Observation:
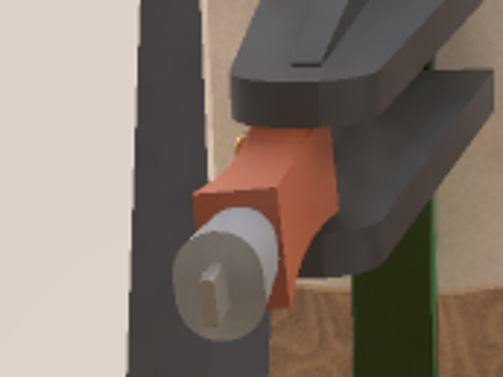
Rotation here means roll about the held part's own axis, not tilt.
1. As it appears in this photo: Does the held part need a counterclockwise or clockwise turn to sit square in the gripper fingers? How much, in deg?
5° clockwise
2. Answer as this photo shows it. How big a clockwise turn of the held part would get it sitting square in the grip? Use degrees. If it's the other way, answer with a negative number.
5
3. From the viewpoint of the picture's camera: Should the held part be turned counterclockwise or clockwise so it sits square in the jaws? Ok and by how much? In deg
5° clockwise
